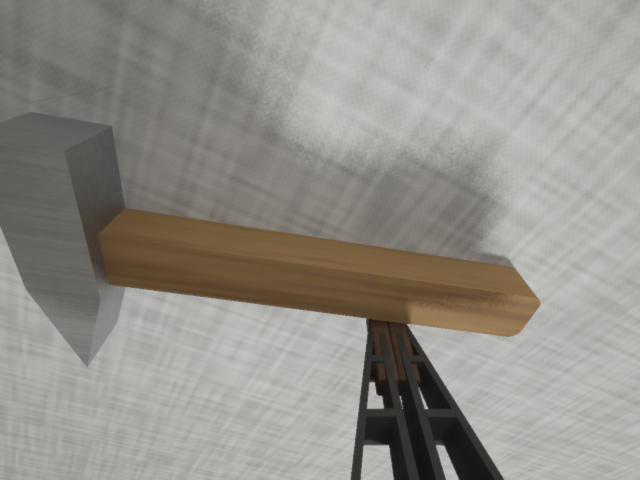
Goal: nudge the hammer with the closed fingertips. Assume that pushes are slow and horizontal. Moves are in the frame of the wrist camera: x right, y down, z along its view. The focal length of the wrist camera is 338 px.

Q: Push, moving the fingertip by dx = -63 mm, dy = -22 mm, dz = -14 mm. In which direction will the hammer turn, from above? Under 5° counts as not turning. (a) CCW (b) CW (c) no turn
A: a
